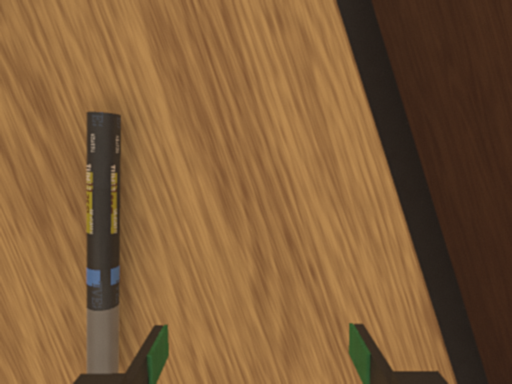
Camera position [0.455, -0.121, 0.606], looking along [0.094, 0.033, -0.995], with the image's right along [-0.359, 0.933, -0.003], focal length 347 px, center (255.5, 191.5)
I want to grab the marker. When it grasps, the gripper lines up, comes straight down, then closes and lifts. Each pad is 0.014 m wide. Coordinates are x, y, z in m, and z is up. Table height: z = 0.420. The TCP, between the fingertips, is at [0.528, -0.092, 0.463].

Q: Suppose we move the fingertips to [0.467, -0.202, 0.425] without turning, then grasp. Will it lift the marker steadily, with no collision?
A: Yes
